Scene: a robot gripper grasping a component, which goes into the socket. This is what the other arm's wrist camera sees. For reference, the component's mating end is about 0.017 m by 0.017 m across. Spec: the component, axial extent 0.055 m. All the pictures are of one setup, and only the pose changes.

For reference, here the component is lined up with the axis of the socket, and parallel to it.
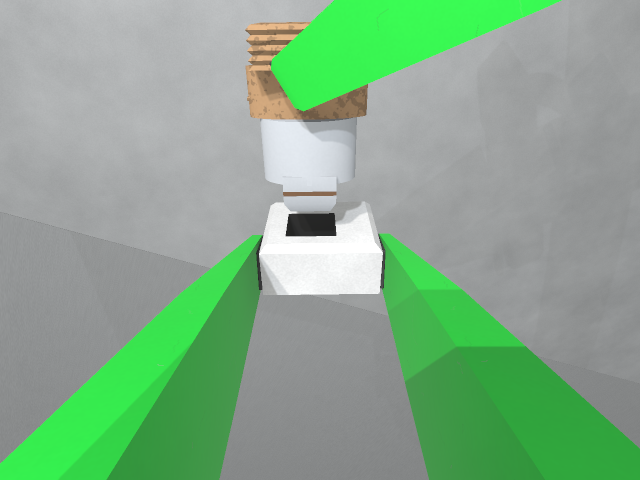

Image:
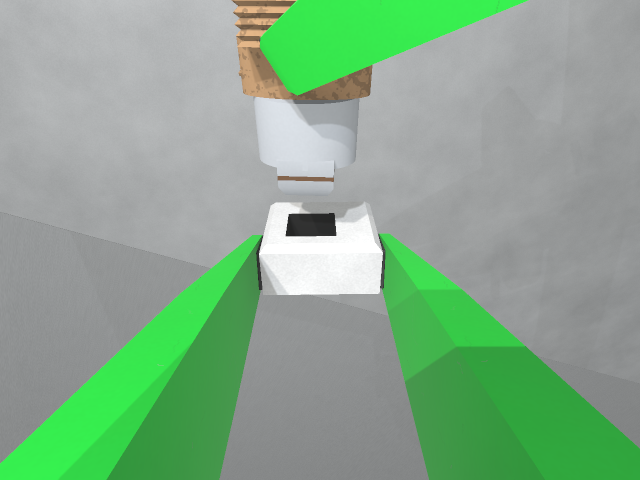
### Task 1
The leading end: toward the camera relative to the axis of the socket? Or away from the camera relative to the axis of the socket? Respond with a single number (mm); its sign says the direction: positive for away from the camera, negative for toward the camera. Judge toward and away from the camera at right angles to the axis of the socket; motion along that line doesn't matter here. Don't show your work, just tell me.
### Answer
-3.4
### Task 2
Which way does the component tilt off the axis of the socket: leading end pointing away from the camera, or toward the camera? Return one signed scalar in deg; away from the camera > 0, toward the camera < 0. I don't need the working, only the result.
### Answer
9
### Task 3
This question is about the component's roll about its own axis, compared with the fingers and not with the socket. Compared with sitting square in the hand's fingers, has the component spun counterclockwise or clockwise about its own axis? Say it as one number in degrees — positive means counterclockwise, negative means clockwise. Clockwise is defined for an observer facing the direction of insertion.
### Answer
0
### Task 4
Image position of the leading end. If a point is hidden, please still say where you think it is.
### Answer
(308, 184)

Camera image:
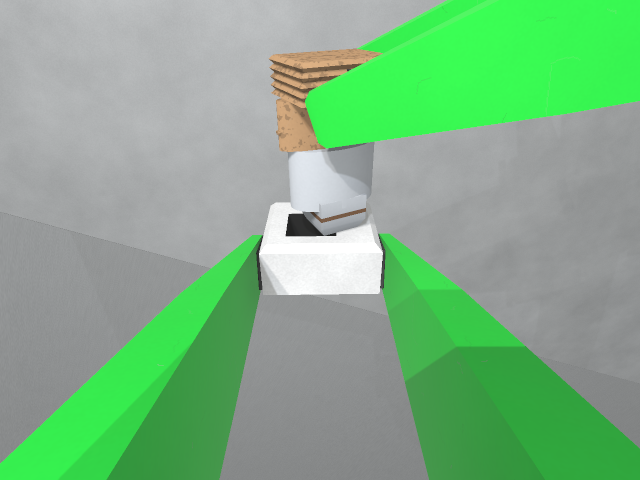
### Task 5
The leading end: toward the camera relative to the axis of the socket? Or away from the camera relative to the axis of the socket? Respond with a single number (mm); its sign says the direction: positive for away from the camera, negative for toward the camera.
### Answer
0.1
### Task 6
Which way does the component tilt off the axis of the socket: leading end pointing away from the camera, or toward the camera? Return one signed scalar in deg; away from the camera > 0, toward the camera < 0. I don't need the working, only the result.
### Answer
1
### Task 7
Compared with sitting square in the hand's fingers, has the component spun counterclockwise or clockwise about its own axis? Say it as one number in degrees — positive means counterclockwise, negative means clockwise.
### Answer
26
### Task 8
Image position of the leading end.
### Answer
(331, 222)

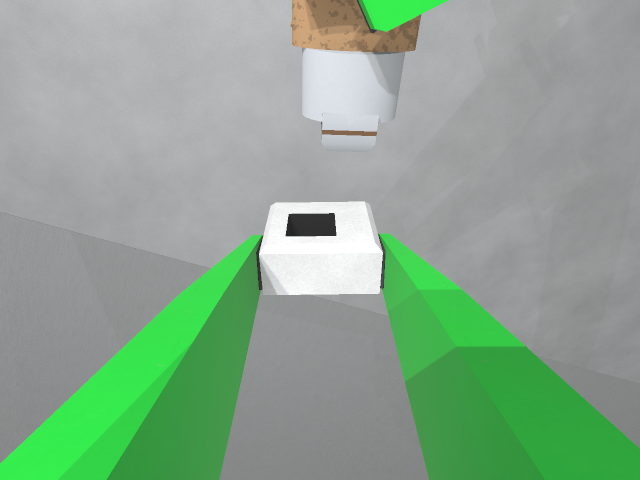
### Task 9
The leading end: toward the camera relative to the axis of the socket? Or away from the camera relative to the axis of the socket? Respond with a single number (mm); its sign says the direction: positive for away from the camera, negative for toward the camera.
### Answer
6.7
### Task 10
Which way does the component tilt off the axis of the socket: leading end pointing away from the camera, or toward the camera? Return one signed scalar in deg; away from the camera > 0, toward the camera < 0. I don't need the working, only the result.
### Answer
8
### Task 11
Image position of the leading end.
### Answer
(346, 142)

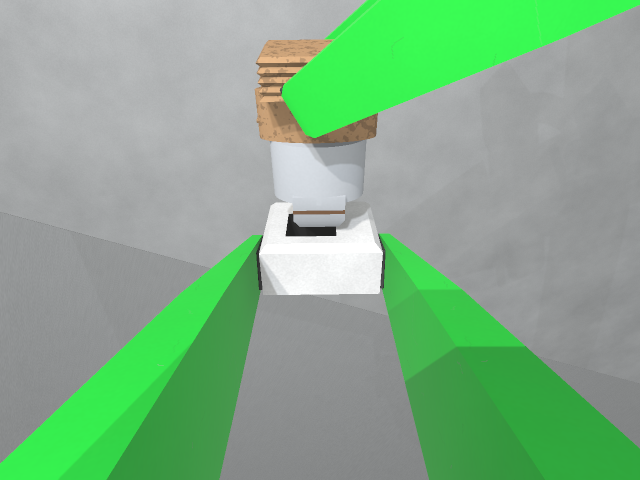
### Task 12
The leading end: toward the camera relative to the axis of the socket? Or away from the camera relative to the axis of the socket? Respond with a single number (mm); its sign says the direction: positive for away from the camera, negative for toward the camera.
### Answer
0.2
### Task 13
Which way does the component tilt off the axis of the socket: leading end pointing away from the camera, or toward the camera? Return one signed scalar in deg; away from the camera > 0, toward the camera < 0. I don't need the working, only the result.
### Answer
7
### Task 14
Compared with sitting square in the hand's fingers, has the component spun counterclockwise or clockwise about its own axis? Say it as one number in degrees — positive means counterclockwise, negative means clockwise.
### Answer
0
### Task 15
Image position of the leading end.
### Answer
(319, 215)
